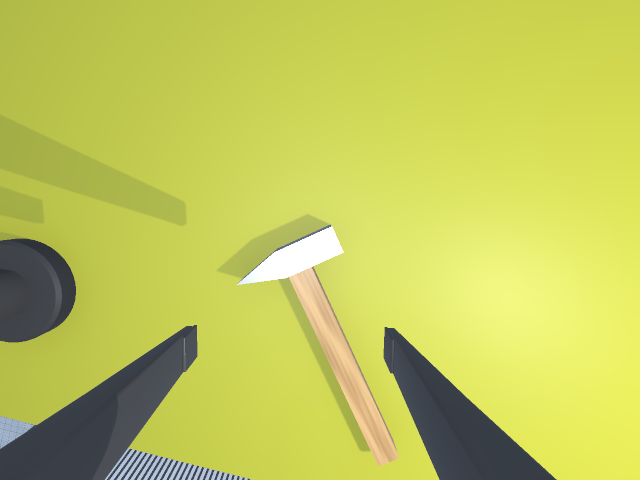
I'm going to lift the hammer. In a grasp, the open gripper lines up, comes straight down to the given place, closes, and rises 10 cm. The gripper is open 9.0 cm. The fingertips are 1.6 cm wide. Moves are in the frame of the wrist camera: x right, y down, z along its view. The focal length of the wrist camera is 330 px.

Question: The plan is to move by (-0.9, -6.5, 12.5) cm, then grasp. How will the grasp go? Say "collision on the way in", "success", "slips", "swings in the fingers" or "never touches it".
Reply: slips

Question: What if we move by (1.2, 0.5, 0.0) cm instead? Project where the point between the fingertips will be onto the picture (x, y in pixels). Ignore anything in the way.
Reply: (315, 350)

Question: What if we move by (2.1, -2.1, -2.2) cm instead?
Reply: (336, 306)

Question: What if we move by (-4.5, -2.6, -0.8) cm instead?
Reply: (191, 289)

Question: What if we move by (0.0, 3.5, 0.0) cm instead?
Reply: (291, 413)

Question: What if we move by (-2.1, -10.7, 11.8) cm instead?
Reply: (278, 171)

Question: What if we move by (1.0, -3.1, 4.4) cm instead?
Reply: (313, 269)

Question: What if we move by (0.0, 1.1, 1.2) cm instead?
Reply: (293, 354)

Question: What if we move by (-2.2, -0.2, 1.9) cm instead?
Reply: (254, 327)
